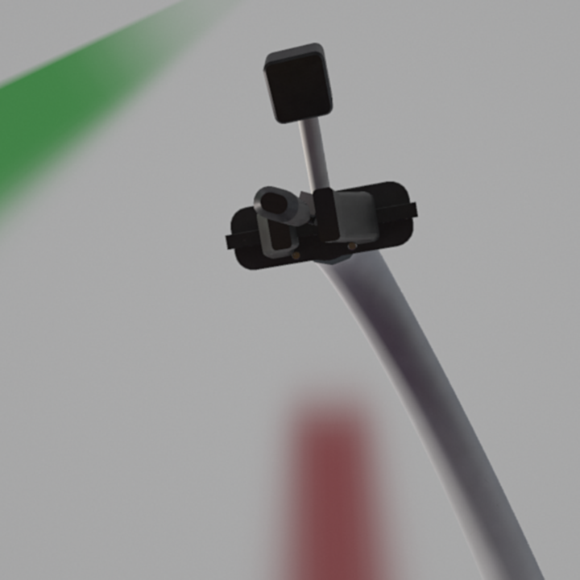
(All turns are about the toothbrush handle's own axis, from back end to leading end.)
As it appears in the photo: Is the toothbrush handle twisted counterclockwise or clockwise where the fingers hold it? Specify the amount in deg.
26° clockwise
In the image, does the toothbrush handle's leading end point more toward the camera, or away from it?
Toward
